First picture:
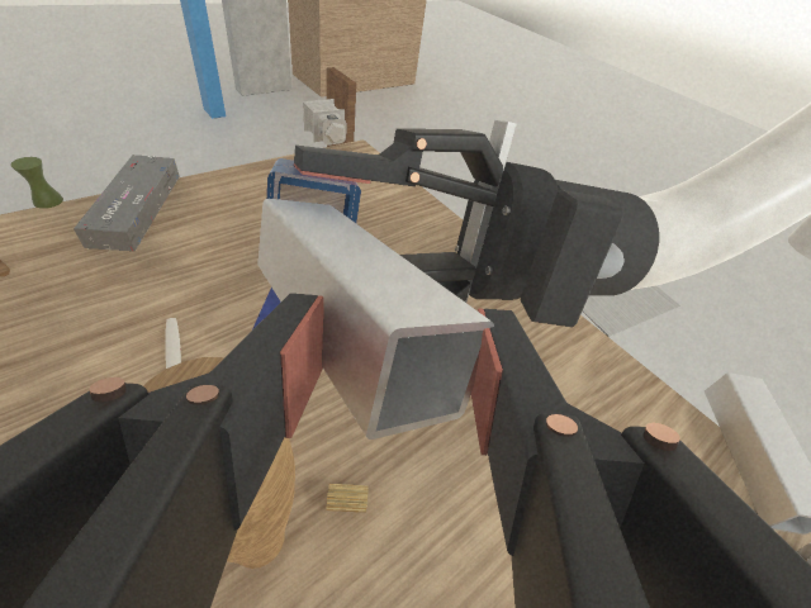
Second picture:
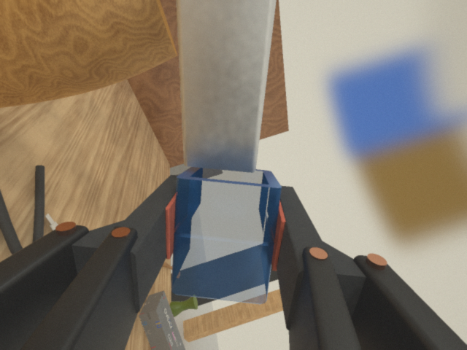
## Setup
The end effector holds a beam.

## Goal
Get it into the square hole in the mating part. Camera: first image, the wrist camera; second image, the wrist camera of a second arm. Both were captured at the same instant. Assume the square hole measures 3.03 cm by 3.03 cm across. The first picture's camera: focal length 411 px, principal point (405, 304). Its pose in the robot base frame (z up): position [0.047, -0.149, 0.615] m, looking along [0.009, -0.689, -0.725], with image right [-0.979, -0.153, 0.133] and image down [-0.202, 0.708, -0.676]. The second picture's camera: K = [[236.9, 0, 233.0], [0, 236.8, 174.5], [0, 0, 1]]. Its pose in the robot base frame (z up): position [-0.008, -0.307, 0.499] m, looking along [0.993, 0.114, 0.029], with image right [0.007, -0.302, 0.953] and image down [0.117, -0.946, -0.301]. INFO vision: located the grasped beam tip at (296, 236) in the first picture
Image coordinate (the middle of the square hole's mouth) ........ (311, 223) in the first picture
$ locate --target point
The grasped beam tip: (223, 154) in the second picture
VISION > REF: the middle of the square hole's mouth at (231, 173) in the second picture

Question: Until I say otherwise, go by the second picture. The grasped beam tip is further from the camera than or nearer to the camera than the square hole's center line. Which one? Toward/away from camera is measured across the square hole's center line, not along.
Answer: further

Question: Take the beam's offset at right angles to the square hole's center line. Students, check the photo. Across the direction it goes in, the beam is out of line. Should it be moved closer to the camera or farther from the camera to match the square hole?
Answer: Closer

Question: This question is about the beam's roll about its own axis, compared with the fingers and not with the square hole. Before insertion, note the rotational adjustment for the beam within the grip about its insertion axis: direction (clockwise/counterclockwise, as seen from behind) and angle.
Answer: Counterclockwise, 11°

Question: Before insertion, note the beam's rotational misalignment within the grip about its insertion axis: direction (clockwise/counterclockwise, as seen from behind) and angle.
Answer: Clockwise, 11°

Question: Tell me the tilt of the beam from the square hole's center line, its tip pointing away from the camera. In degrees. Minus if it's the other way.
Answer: +19

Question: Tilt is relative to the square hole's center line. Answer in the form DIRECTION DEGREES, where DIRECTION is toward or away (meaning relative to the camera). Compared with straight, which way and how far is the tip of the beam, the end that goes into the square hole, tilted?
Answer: away 19

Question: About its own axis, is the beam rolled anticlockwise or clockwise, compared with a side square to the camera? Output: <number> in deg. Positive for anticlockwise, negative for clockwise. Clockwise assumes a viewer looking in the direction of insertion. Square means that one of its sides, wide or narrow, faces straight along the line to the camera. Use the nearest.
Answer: -7

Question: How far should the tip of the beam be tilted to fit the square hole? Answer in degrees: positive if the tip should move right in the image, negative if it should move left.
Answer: -2°

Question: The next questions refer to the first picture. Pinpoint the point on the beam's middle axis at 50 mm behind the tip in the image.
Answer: (341, 283)

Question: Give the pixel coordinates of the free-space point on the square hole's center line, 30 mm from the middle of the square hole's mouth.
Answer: (312, 243)

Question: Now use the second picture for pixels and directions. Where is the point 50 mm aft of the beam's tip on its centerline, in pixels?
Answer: (229, 27)

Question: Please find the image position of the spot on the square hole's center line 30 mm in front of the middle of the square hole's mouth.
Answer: (237, 103)

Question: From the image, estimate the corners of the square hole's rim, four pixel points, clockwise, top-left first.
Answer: (189, 176), (203, 165), (263, 171), (269, 184)

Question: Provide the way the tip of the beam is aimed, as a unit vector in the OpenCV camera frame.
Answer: [-0.06, 0.87, 0.49]

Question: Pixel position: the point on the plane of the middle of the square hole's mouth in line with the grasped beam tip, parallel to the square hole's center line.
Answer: (222, 170)

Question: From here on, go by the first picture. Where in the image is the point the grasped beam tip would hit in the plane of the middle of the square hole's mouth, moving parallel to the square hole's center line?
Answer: (296, 231)
